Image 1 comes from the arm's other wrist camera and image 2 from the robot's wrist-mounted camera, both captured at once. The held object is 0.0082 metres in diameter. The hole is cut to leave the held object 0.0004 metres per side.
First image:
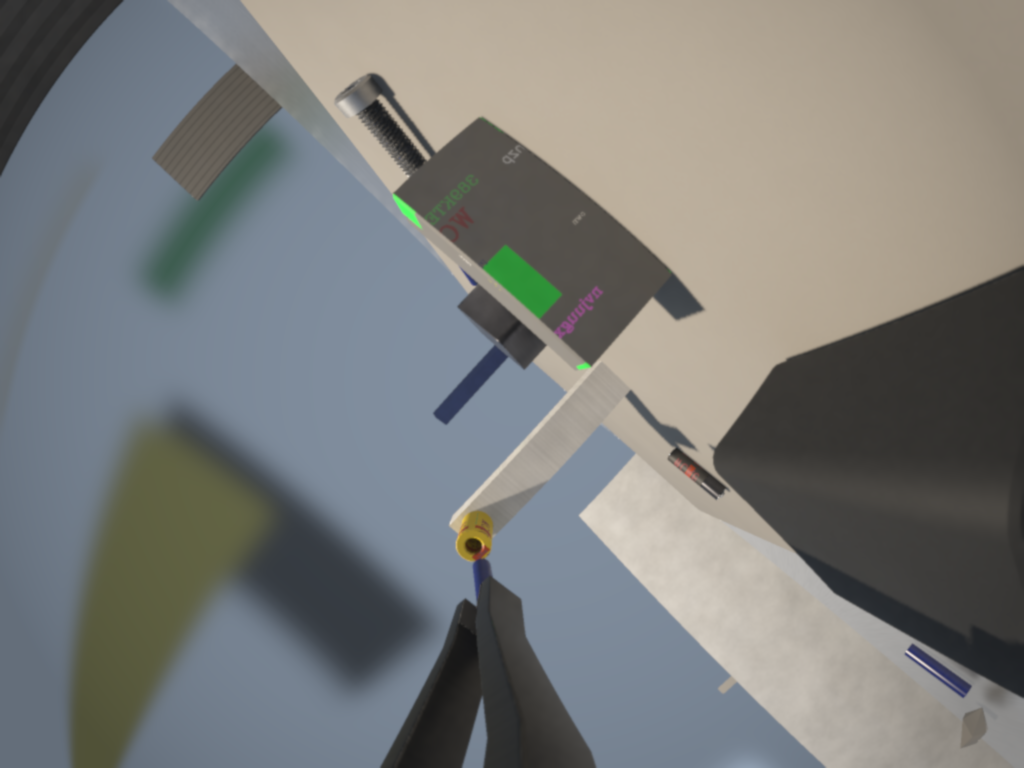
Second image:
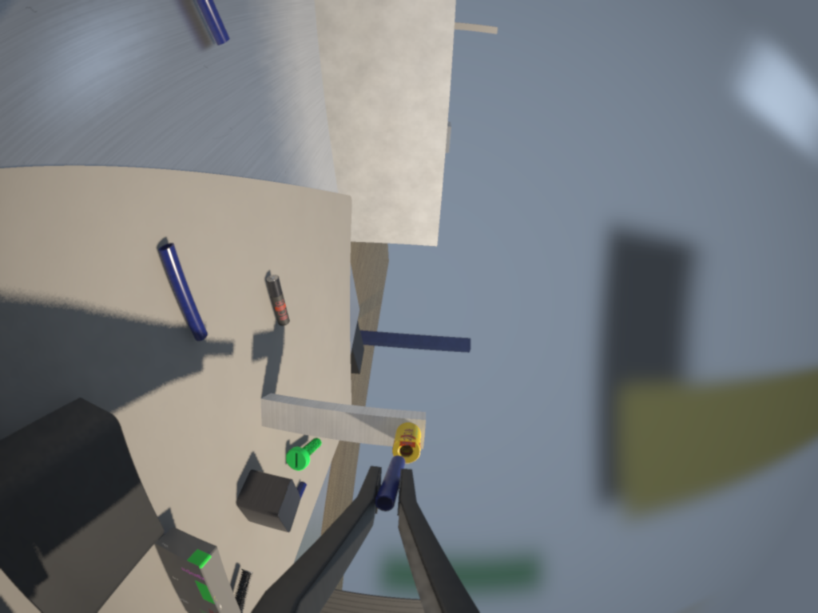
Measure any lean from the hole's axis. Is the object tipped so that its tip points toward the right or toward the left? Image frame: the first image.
Its tip points toward the left.
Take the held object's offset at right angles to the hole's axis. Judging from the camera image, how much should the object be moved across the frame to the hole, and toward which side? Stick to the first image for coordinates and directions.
5 mm toward the left
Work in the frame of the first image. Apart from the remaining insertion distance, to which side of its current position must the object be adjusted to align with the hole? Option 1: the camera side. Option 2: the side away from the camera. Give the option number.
2
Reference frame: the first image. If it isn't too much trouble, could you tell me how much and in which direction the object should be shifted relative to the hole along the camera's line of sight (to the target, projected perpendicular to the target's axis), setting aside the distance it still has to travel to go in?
1 mm away from the camera
